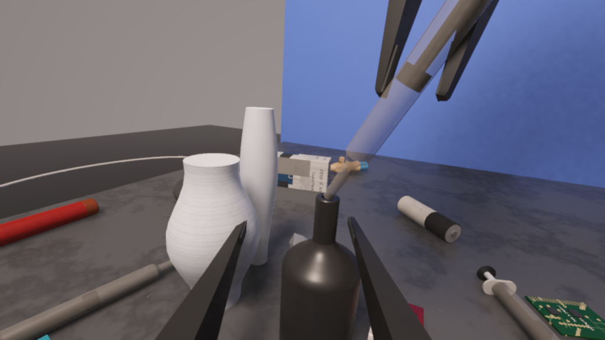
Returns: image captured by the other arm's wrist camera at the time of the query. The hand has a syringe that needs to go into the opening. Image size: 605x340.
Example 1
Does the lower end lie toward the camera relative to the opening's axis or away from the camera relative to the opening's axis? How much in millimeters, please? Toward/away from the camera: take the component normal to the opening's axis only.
toward, 3 mm
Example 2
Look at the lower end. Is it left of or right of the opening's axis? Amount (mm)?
0 mm
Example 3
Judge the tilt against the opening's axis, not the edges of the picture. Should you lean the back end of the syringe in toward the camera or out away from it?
away
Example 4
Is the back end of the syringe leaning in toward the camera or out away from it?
toward
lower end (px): (327, 196)
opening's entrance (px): (327, 196)
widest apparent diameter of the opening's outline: 13 px
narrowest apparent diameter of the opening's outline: 5 px
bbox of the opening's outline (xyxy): [321, 194, 334, 199]
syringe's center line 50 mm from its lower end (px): (396, 100)
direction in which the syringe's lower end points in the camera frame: [-0.44, 0.74, 0.52]
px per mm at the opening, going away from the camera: 0.8
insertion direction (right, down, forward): [-0.06, 0.96, 0.28]
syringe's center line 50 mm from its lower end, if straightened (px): (338, 81)
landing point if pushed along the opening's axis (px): (327, 199)
